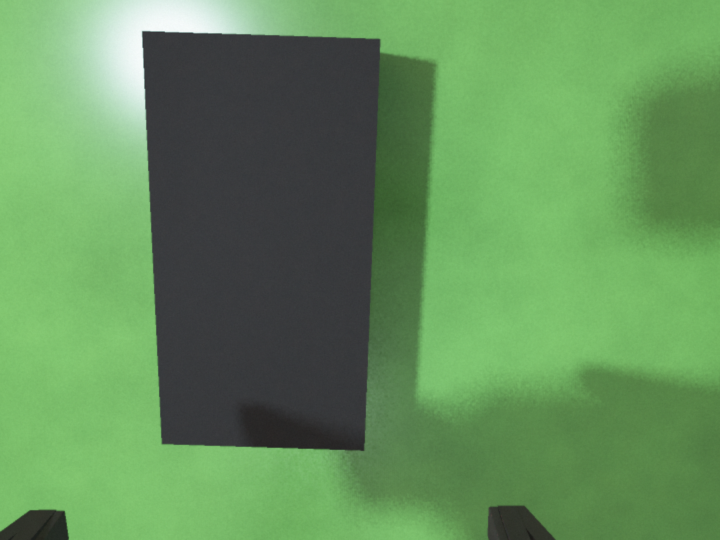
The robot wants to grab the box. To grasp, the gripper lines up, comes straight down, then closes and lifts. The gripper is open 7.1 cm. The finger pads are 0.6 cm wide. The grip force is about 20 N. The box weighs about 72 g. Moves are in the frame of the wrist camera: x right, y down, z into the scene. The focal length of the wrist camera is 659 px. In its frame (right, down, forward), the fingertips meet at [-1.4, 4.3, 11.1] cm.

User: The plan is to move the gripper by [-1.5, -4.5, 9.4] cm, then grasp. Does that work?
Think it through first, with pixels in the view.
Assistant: Open fingertips: [152, 262] and [380, 259]
Their height above the table: 1.2 cm
Way in: clear.
The fingers overlap it by 3.5 cm from their tips.
Width at the pads: 5.5 cm
Once gripped, the pads press on it head-on.
Weight: about 72 g
Center of mass: [274, 238], 1.0 cm horizontally from the middle of where it's gripped
The pads can hold that.
Answer: Yes.

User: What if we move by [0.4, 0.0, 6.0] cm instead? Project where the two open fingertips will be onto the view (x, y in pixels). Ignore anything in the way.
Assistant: [185, 435] and [458, 432]
